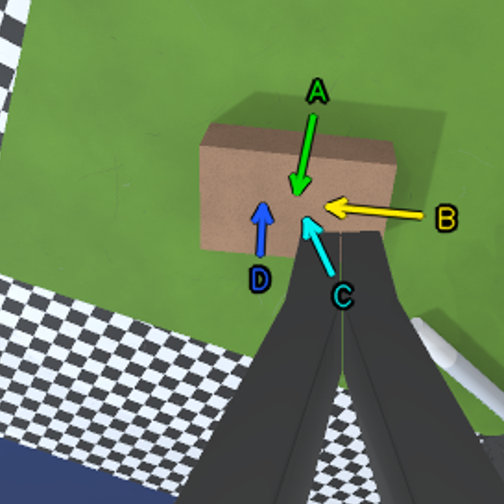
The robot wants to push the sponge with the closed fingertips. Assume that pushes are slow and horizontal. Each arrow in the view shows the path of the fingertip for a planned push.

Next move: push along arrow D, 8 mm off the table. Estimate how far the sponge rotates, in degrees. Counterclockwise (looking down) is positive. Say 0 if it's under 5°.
-13
